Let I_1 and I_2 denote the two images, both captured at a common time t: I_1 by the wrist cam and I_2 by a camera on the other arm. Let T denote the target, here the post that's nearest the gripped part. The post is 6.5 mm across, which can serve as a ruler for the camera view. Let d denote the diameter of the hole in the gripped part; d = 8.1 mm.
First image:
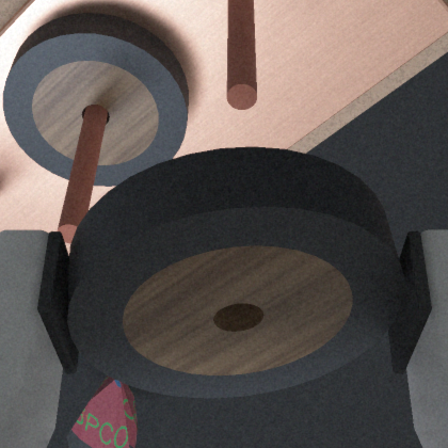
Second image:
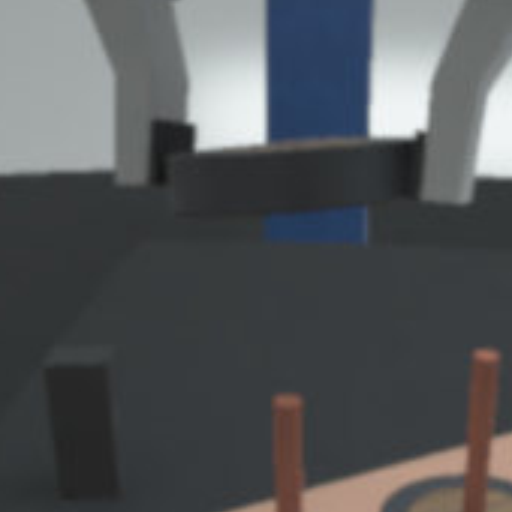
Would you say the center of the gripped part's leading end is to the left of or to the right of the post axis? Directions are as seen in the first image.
Left
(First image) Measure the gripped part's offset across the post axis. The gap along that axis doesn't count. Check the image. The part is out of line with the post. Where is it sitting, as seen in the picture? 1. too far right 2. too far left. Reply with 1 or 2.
2
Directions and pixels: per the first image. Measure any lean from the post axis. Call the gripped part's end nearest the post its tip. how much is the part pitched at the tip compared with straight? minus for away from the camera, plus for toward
+8°
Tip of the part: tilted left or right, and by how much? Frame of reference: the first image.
Left by 6°
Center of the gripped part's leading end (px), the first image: (230, 257)
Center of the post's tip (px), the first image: (242, 97)
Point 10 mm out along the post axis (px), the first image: (242, 124)
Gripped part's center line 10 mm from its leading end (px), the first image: (237, 306)
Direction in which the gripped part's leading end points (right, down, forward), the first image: [-0.11, -0.78, 0.62]
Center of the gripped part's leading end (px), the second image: (296, 200)
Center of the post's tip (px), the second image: (287, 400)
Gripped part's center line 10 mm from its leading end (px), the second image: (293, 155)
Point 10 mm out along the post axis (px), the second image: (286, 361)
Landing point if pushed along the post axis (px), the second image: (296, 401)
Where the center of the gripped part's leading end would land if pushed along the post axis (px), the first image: (231, 97)
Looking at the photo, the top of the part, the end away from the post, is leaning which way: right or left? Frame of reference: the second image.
left
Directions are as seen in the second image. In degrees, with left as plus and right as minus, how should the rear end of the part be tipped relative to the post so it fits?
-4°
